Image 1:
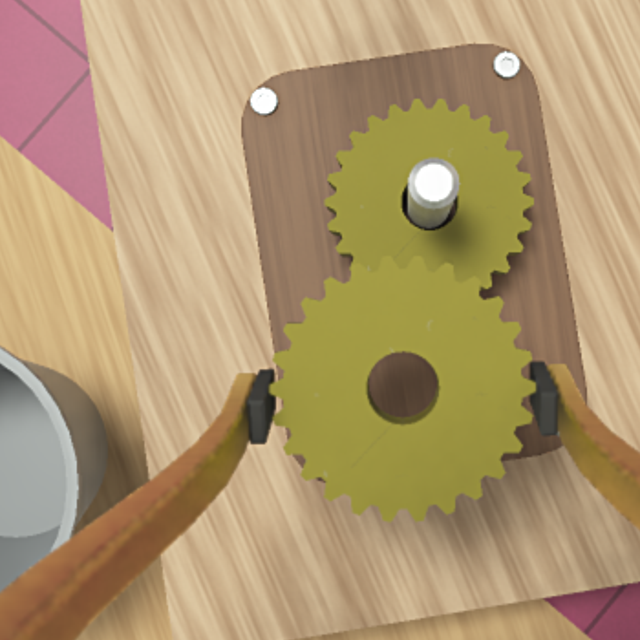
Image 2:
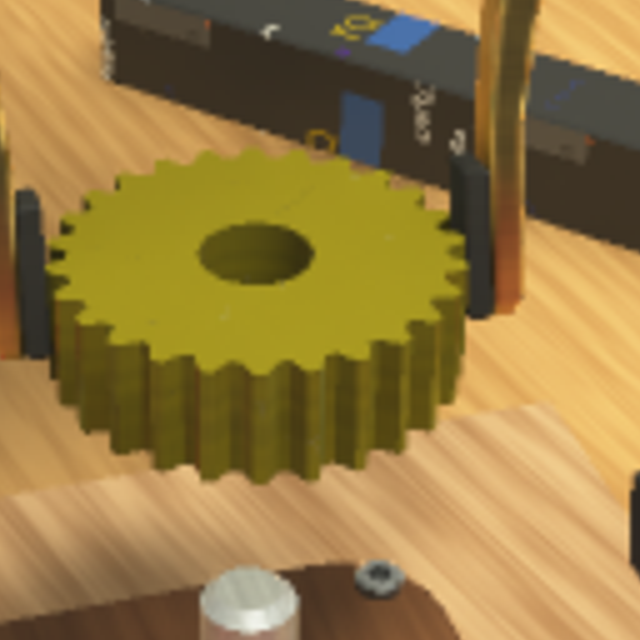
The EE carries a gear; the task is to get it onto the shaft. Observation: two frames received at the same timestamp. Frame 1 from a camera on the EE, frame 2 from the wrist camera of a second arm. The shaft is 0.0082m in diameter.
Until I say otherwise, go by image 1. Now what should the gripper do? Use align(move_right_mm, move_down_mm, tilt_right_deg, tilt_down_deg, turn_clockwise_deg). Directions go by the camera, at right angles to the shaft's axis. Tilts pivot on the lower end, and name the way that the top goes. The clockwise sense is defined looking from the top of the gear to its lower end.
align(4.9, -31.7, 0, 0, 0)
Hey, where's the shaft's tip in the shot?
(434, 182)
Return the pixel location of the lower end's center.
(402, 383)
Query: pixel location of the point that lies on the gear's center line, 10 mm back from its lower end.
(402, 387)
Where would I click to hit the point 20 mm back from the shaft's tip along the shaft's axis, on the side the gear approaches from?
(438, 165)
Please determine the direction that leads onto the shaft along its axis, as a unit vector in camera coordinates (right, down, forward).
[-0.03, 0.05, 1.00]
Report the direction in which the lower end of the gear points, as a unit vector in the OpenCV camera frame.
[-0.03, 0.05, 1.00]
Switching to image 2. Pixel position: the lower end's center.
(255, 360)
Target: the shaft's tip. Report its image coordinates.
(248, 588)
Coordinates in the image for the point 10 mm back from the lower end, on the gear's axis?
(255, 271)
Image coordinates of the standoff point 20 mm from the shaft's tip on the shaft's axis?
(248, 395)
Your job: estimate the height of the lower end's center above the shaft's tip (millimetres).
1.2
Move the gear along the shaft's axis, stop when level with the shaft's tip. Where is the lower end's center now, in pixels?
(255, 370)
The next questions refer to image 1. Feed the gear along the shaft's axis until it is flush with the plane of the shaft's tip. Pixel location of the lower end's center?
(402, 382)
